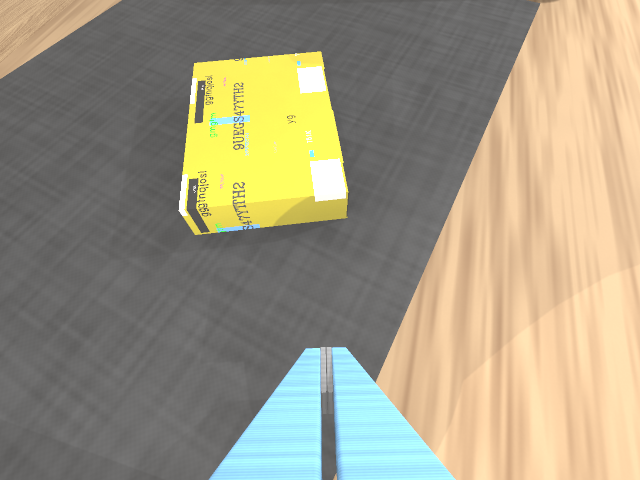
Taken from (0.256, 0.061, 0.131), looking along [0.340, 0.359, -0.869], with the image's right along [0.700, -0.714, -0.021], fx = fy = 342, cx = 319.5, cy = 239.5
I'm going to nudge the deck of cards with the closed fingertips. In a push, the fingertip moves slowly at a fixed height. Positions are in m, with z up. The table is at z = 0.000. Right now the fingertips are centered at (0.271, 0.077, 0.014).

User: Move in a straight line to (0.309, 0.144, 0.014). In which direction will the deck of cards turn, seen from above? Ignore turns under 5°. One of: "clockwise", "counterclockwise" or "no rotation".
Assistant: no rotation

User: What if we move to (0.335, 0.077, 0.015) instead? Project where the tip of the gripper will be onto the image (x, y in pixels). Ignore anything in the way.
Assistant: (438, 235)

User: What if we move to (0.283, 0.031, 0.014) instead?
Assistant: (468, 442)

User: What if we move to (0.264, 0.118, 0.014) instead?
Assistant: (231, 290)

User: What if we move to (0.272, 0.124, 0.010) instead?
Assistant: (241, 270)
